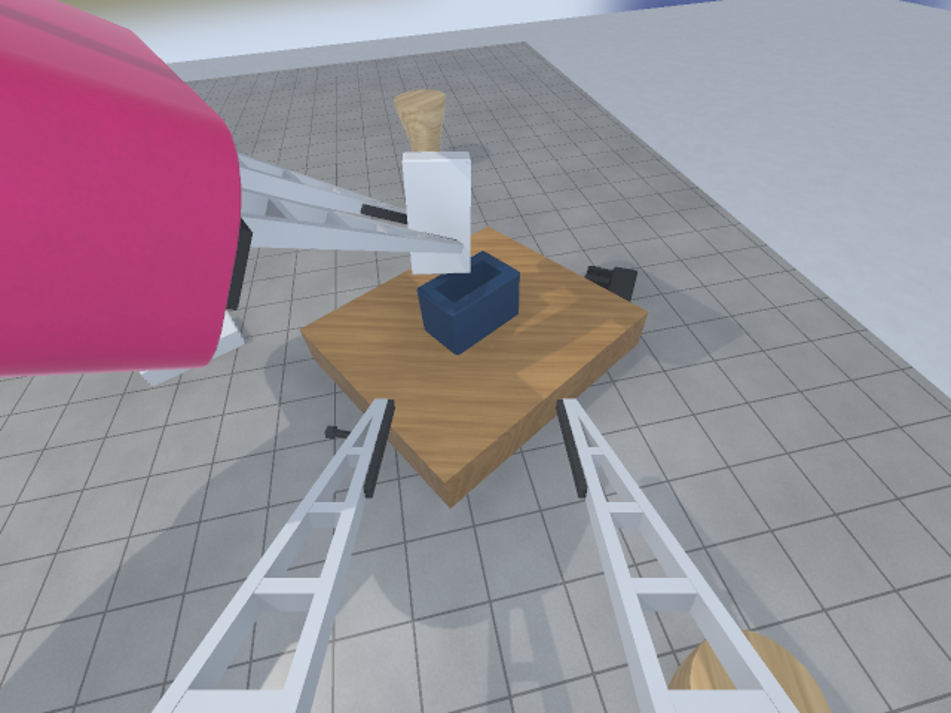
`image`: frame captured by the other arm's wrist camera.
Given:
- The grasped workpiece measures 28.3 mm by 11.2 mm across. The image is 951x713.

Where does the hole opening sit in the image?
[468, 280]

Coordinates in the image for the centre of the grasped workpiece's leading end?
[441, 268]

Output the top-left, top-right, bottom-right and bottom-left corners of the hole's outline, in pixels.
[433, 288], [482, 260], [502, 272], [454, 302]

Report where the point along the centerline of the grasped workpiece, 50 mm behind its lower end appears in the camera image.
[436, 165]

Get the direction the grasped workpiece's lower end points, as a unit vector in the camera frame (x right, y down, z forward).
[-0.02, 0.75, 0.67]

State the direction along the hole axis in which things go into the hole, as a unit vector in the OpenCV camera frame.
[0.05, 0.67, 0.74]

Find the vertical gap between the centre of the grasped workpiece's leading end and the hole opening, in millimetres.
3 mm

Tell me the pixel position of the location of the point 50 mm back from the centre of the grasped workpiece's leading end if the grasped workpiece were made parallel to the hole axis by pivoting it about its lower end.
[427, 170]

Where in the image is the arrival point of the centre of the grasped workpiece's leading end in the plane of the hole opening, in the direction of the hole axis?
[441, 273]

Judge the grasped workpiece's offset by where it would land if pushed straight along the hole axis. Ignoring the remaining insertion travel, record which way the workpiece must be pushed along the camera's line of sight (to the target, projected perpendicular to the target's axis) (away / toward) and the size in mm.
Toward, 8 mm

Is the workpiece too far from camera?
Yes

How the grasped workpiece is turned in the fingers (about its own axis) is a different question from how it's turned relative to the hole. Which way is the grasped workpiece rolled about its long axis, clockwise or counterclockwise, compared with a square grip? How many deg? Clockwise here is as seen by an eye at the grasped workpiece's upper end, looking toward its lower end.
Clockwise, 32 deg

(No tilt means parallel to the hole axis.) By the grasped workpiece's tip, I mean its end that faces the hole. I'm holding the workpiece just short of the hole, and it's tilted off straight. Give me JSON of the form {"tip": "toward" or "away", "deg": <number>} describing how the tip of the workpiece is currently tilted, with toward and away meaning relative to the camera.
{"tip": "toward", "deg": 5}

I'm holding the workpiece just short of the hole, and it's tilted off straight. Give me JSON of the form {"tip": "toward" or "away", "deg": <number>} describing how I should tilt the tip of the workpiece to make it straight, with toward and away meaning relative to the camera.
{"tip": "away", "deg": 5}

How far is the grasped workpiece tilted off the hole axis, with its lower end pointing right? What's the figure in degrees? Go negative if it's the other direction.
-4

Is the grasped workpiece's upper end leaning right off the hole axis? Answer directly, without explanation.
Yes

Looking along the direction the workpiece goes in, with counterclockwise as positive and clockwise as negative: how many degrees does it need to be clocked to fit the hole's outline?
37°

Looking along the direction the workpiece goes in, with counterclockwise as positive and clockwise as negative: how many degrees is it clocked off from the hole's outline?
-37°

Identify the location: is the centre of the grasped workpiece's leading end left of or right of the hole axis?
Left

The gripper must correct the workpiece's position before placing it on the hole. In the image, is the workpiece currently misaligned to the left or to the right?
To the left
